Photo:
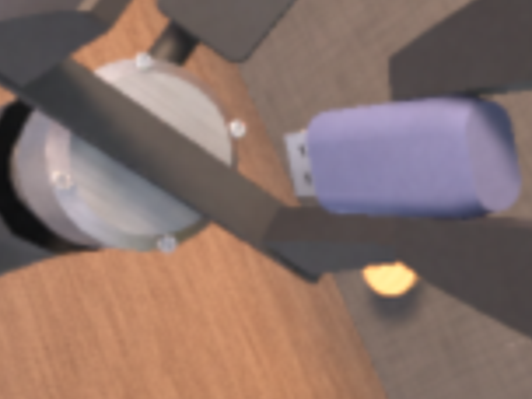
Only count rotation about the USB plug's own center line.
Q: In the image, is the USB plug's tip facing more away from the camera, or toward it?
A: away

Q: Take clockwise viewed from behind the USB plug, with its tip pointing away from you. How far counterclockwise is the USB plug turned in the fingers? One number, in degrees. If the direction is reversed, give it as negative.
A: 10.0
